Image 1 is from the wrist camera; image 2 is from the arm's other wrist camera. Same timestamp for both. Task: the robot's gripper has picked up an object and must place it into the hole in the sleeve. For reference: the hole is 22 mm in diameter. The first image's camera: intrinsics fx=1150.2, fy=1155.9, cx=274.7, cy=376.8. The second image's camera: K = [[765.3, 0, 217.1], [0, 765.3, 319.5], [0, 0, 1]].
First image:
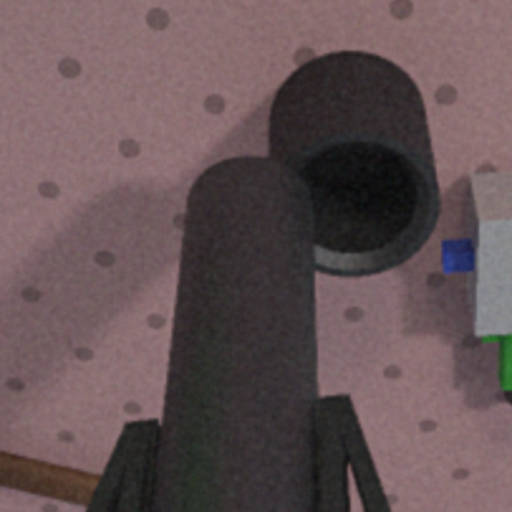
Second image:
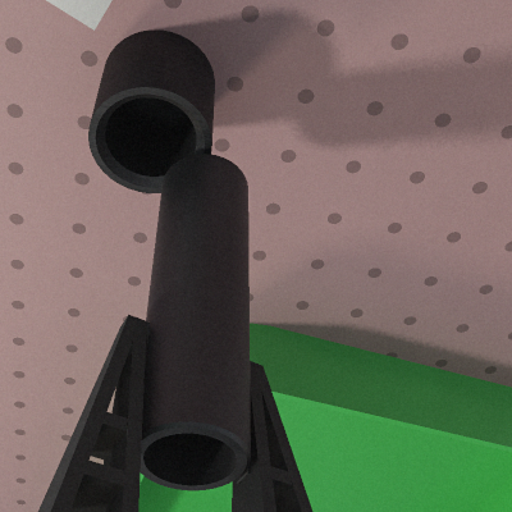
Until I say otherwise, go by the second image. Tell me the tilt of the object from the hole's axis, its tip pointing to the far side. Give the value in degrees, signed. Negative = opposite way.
0
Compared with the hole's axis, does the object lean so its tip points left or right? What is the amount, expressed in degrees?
0 deg
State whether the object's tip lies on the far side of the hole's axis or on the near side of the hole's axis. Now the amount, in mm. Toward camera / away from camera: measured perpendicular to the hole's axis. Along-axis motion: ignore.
far side, 10.3 mm
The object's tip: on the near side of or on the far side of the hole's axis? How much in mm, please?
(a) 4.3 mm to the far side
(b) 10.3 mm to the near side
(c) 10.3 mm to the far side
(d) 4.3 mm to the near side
c
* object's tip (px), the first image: (249, 210)
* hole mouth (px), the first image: (353, 208)
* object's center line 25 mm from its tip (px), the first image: (245, 304)
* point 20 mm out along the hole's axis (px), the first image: (359, 281)
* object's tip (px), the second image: (205, 190)
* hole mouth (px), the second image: (150, 143)
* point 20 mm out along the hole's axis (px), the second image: (142, 194)
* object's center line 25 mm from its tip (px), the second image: (201, 257)
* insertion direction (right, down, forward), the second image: [0.02, -0.72, 0.69]
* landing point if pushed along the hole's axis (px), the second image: (205, 185)
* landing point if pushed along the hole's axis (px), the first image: (249, 203)
